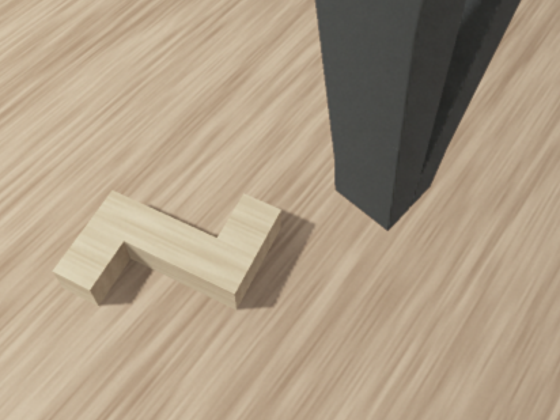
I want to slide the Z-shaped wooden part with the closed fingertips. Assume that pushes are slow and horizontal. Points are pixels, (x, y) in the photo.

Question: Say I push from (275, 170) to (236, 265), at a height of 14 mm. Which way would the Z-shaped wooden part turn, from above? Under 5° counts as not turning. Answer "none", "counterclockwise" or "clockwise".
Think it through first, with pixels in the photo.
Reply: In the photo, it goes mostly down.
The center of mass is at (172, 248).
The push's line passes right of the center of mass.
Pushing down, right of the center of mass, turns it clockwise.
Answer: clockwise
